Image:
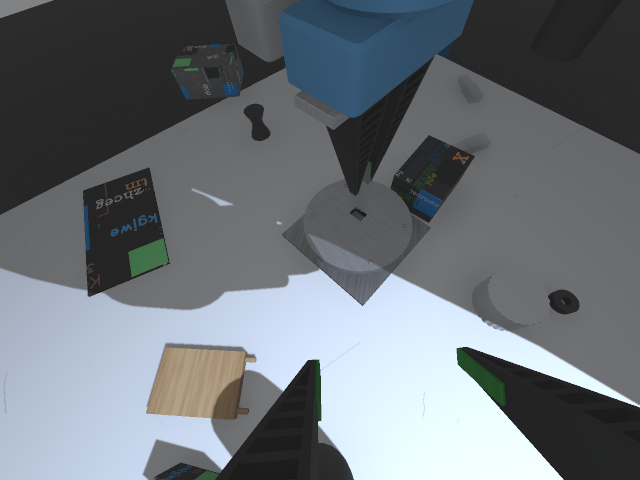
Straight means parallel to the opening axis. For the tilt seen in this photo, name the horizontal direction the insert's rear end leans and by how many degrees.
Left, 8.6°
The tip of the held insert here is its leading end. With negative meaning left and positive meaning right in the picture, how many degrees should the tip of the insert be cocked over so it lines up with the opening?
-8.6°
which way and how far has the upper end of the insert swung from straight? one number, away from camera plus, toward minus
+7.2°
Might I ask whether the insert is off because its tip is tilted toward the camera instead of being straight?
Yes
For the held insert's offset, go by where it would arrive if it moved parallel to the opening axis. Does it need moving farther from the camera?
Yes.
